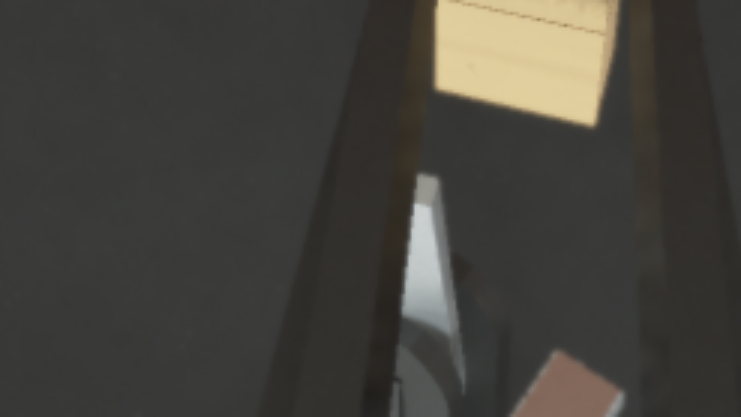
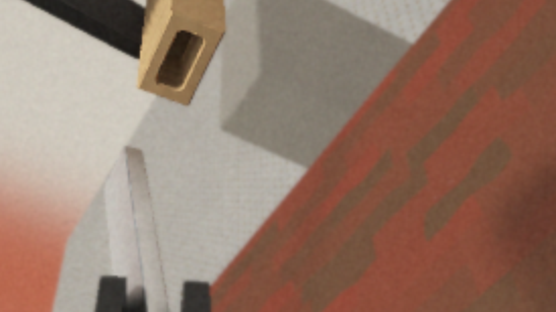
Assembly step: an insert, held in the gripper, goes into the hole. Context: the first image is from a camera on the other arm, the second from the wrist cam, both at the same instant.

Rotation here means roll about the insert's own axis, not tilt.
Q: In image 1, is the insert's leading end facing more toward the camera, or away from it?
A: Toward

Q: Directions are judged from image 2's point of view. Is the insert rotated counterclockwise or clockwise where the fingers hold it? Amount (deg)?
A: Clockwise, 20 degrees
